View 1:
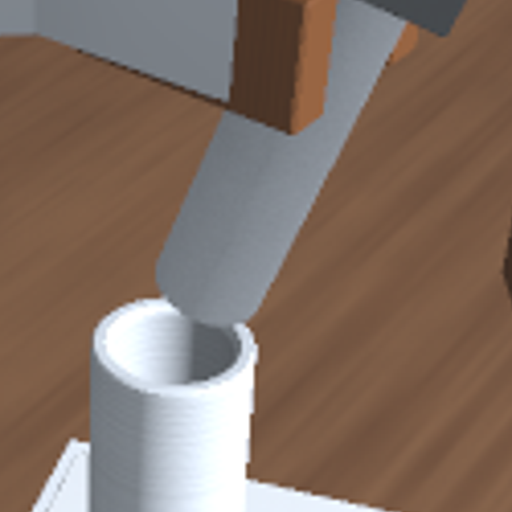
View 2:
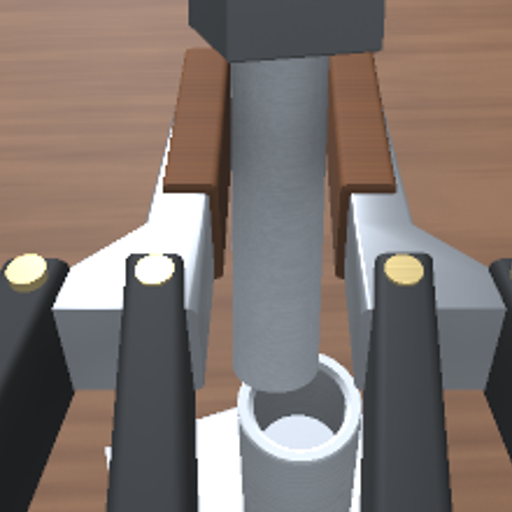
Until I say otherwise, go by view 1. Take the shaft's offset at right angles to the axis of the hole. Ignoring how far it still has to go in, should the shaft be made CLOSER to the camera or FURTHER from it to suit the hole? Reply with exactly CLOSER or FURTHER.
CLOSER
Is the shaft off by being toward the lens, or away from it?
Away from the lens, 3.0 mm.
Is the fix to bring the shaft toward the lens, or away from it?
Toward the lens, 3.0 mm.
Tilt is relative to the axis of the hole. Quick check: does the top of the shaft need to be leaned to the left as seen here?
Yes.
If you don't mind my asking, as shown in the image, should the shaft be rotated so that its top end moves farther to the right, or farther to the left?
Its top end should move 15.7° farther to the left.
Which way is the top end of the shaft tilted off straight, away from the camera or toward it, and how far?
Toward the camera, 11.5 degrees
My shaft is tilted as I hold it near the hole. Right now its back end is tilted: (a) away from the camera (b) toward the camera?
b
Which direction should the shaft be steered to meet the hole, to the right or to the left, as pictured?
It should be steered to the left.
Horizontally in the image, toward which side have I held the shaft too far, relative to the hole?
The right.
